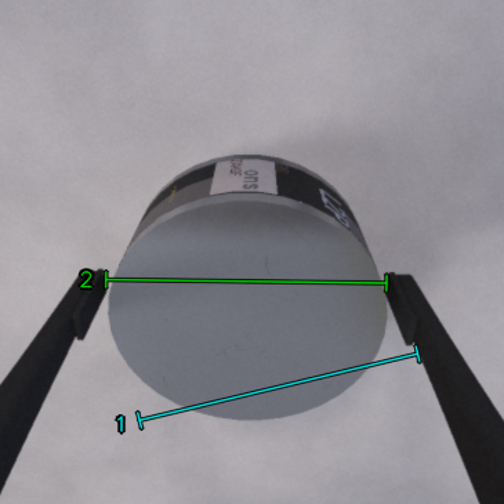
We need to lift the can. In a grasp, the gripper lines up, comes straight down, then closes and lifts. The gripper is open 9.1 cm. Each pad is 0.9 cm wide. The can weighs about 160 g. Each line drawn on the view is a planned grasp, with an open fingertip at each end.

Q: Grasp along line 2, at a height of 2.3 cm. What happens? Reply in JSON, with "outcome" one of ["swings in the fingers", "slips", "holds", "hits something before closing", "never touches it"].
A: {"outcome": "holds"}
